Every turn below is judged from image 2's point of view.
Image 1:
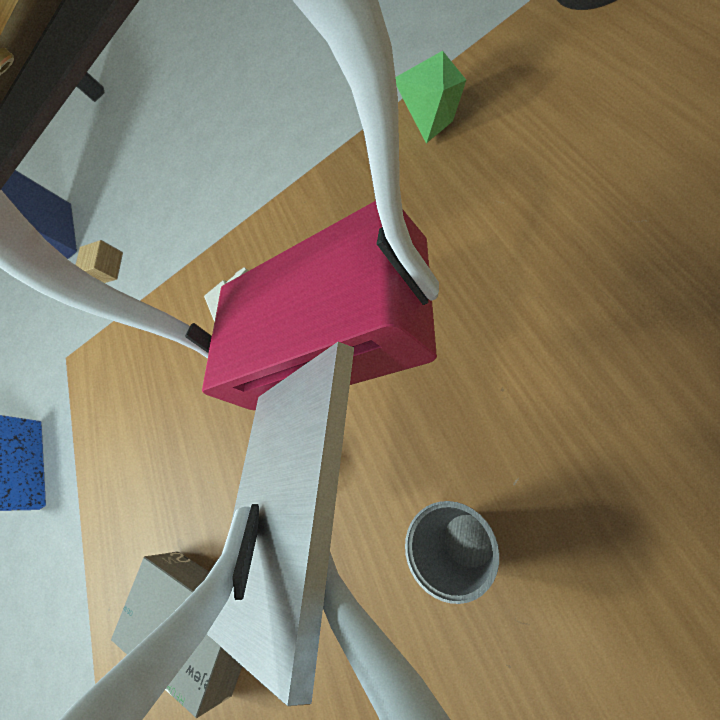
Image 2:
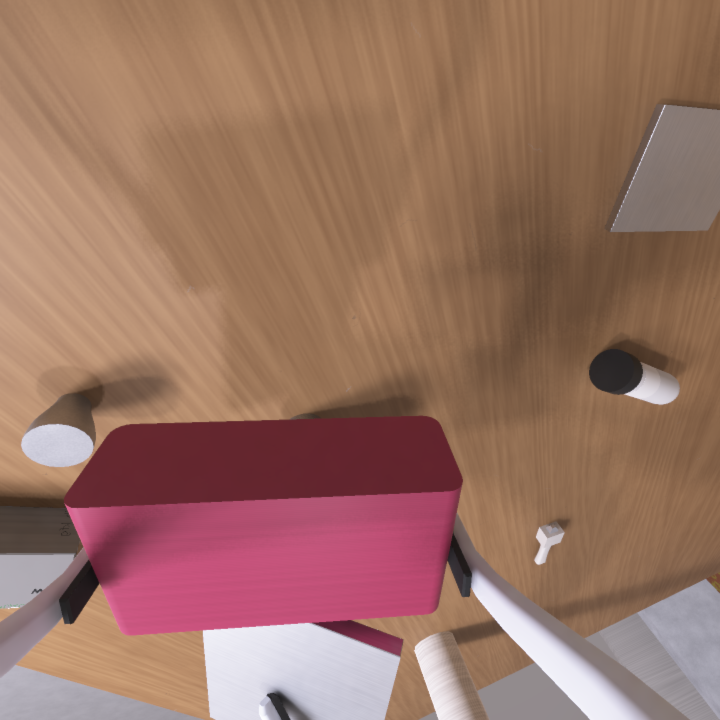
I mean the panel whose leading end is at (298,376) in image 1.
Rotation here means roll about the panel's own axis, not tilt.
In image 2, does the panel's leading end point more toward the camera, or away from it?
Toward
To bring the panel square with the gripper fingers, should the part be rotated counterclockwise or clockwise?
Clockwise
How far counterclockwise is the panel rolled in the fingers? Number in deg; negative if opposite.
28
